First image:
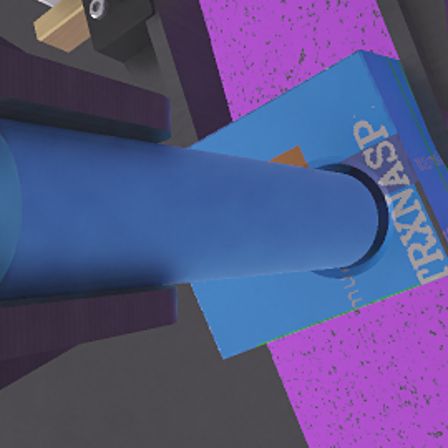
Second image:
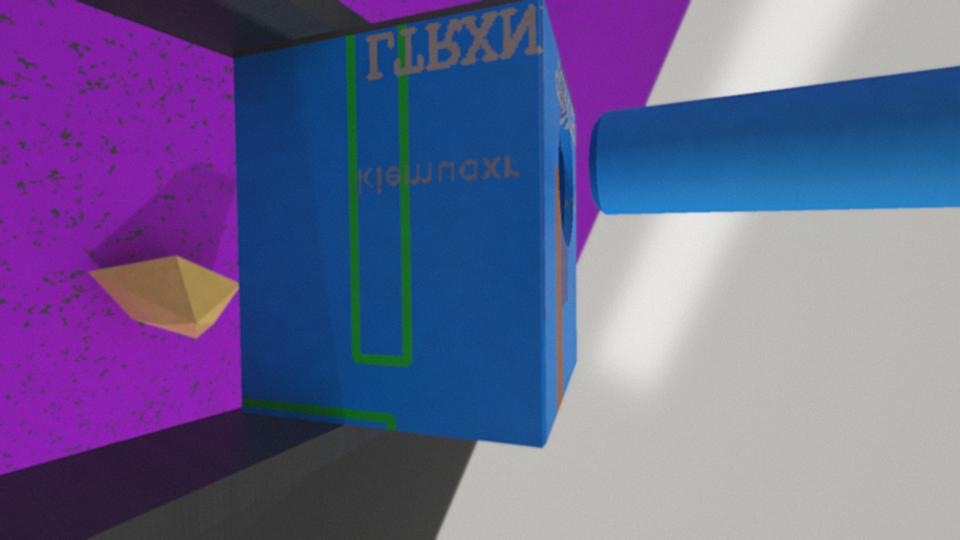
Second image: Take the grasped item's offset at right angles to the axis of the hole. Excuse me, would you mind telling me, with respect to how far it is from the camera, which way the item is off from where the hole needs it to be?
Too far from the camera

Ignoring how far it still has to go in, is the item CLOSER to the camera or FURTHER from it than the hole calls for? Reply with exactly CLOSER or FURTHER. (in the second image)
FURTHER

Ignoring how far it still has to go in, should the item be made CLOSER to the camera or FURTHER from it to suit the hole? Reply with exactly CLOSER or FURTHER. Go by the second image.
CLOSER

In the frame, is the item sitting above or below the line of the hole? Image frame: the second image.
Above

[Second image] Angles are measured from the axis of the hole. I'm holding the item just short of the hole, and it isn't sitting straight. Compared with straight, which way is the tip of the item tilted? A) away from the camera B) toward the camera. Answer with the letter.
A
